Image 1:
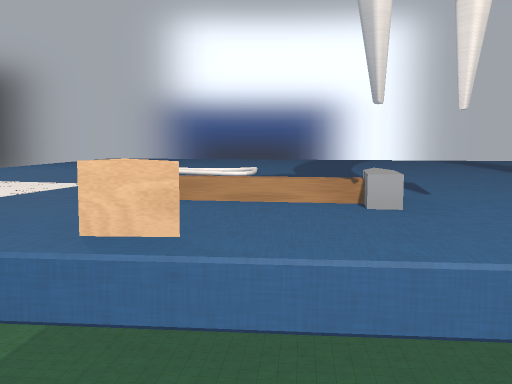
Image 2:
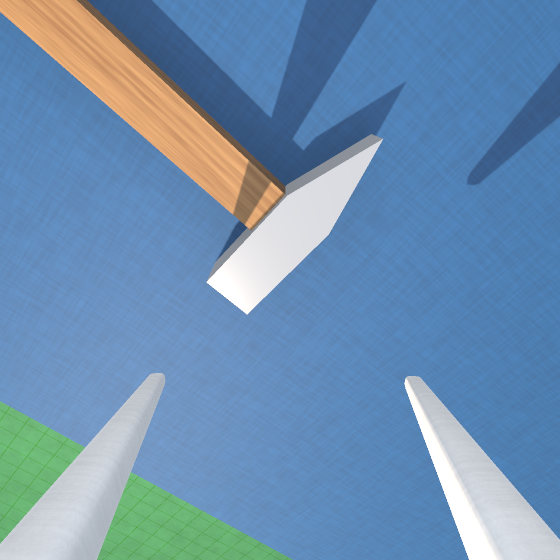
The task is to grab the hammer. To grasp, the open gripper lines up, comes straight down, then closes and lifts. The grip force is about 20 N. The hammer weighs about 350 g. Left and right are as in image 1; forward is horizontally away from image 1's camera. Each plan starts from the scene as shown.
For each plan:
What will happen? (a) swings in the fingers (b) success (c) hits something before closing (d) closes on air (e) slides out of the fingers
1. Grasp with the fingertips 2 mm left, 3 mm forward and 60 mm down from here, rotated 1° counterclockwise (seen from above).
e
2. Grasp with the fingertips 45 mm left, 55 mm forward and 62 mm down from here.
c
